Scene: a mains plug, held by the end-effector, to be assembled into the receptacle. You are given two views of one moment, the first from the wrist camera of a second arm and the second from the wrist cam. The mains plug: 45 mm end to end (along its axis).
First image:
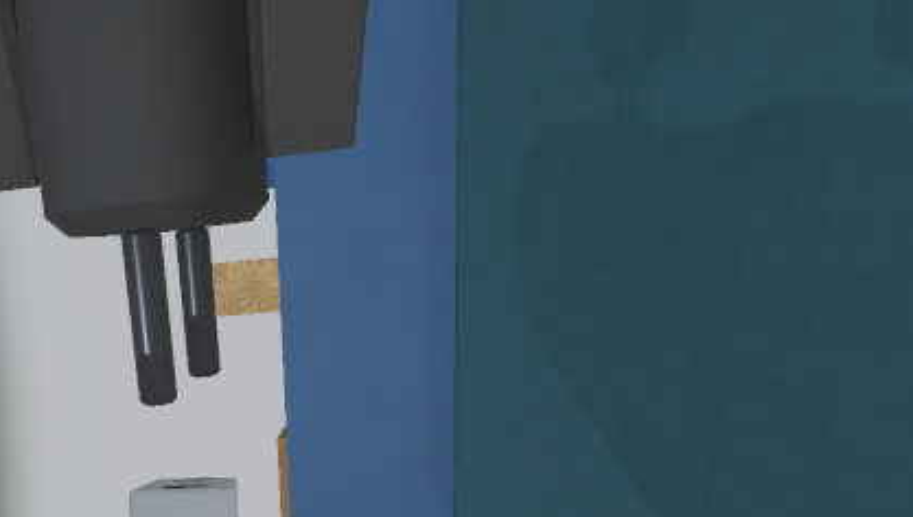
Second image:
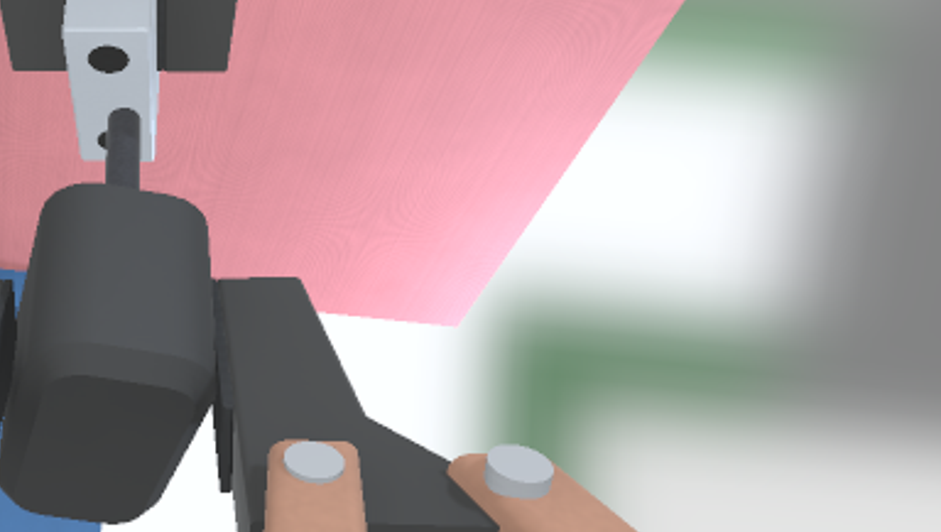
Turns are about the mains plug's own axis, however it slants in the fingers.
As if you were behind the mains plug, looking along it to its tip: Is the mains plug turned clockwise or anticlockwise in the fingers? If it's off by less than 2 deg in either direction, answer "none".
Clockwise
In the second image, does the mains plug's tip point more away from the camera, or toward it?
Away
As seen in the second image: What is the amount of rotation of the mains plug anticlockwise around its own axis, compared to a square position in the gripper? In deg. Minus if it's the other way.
-15
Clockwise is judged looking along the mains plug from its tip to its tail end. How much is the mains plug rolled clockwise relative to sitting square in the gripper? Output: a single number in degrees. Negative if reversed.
-15
